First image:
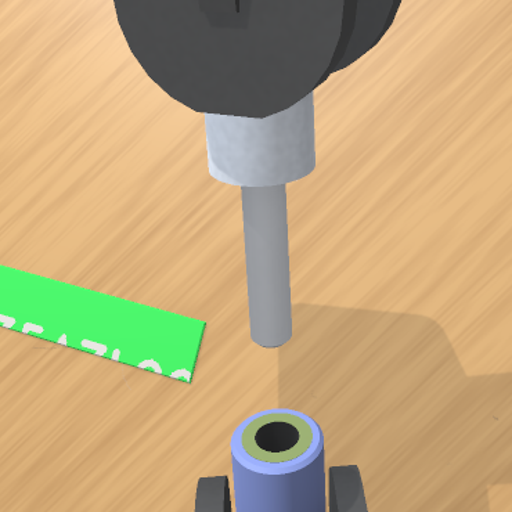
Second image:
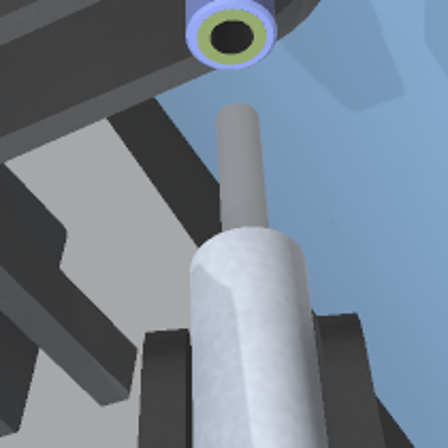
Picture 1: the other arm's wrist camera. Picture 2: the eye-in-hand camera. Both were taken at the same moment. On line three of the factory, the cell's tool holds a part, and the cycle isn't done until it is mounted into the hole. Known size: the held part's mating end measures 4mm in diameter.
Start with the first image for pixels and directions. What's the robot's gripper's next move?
It's lined up and straight, so guide it straight in.
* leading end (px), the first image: [271, 339]
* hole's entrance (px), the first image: [277, 436]
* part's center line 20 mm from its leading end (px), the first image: [261, 144]
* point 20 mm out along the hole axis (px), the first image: [267, 261]
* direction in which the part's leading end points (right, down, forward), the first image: [0.03, 0.94, 0.34]
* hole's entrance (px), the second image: [231, 37]
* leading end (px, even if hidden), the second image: [237, 114]
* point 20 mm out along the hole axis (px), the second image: [242, 181]
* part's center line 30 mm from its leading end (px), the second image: [257, 401]
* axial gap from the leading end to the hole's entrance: 11 mm
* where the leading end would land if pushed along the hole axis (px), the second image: [231, 37]
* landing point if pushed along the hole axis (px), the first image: [277, 436]
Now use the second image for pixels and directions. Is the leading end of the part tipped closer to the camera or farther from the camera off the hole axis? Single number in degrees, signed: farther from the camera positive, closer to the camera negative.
0.0
